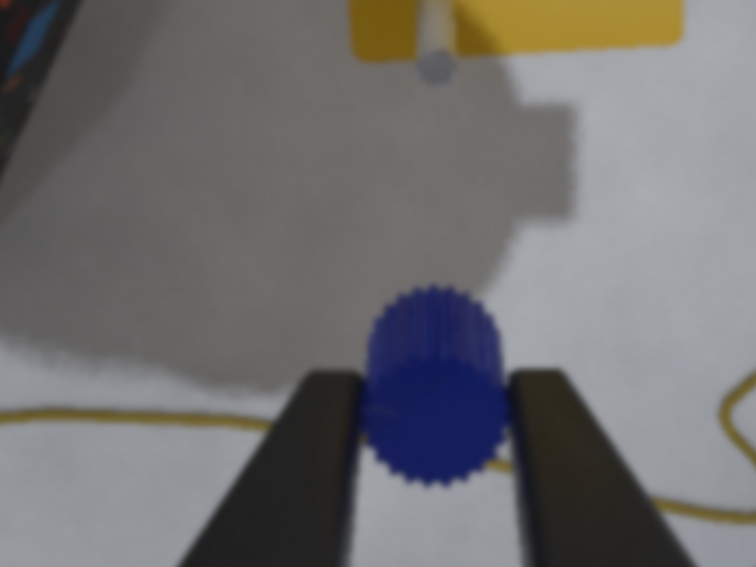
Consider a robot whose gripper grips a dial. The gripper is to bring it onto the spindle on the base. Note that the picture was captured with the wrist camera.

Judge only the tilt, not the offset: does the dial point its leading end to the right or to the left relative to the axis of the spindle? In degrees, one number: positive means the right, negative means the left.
0

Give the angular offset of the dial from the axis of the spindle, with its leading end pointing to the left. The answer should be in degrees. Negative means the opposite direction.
0

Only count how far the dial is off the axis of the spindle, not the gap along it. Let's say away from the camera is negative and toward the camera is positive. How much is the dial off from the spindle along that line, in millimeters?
-32.4 mm
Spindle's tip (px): [436, 69]
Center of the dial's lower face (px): [435, 346]
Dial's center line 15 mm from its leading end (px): [435, 408]
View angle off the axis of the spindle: 16 deg
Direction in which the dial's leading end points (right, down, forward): [-0.02, -0.21, 0.98]
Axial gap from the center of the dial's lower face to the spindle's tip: 15.1 mm
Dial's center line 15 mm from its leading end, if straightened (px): [435, 408]
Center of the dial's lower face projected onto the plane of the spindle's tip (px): [435, 293]
